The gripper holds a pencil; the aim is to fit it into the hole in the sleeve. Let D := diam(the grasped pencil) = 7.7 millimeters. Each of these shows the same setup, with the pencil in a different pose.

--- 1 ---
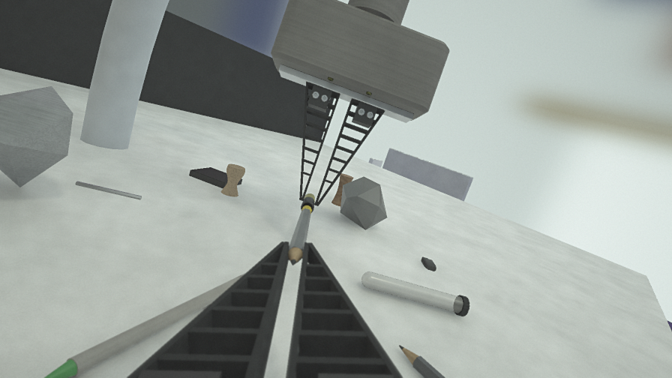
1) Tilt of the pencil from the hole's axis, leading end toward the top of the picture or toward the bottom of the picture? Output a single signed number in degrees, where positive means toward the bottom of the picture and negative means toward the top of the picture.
0

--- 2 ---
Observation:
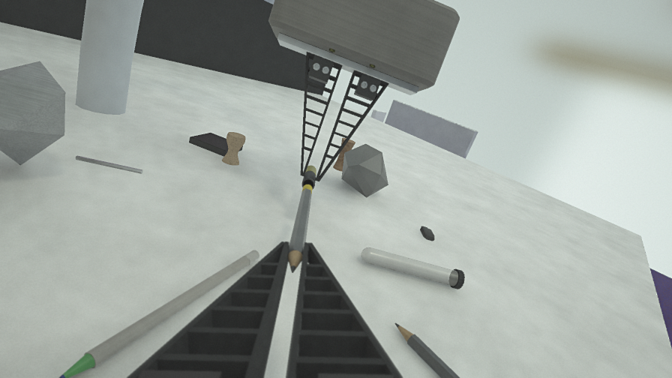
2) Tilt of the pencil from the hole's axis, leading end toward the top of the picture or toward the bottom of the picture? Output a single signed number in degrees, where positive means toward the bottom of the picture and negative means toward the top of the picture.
0

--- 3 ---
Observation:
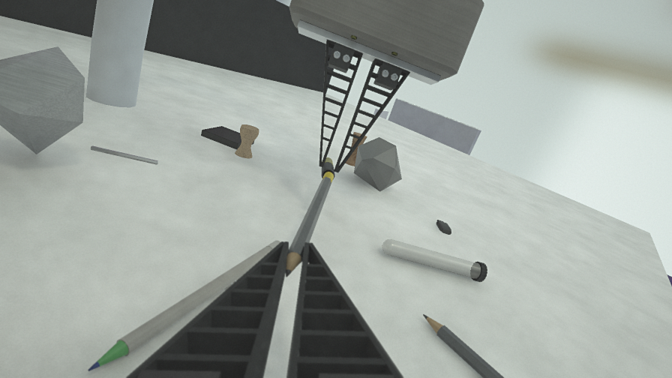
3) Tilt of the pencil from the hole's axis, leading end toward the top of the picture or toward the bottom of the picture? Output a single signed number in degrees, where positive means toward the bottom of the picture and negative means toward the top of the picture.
-5
